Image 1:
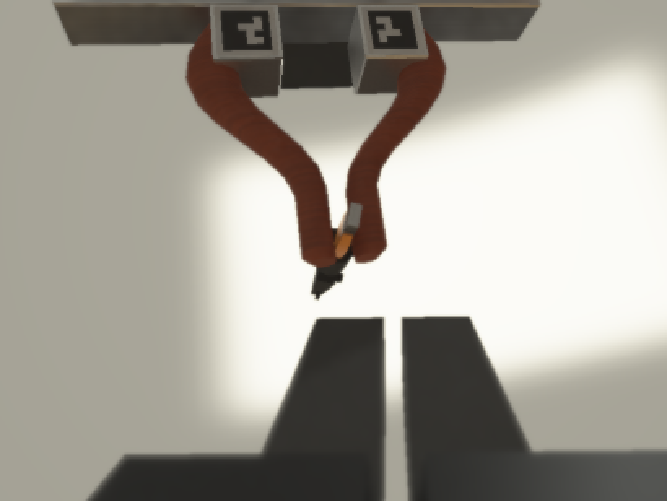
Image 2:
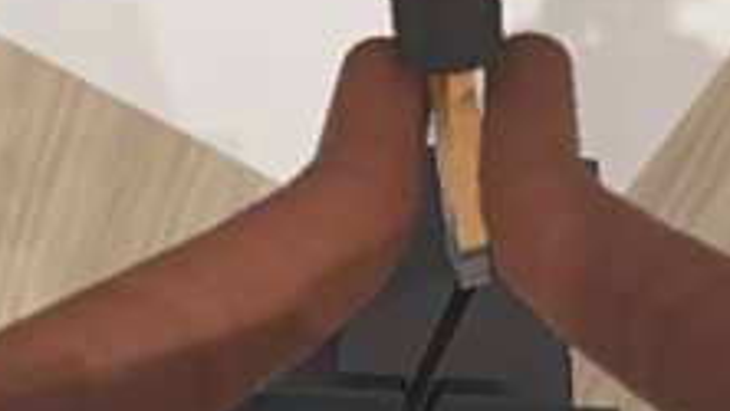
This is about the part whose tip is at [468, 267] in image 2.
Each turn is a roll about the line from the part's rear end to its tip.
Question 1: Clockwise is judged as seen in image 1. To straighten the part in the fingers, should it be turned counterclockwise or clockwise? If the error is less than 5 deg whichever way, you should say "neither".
Counterclockwise
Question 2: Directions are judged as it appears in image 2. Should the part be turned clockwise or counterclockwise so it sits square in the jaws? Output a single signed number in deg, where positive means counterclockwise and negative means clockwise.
-18
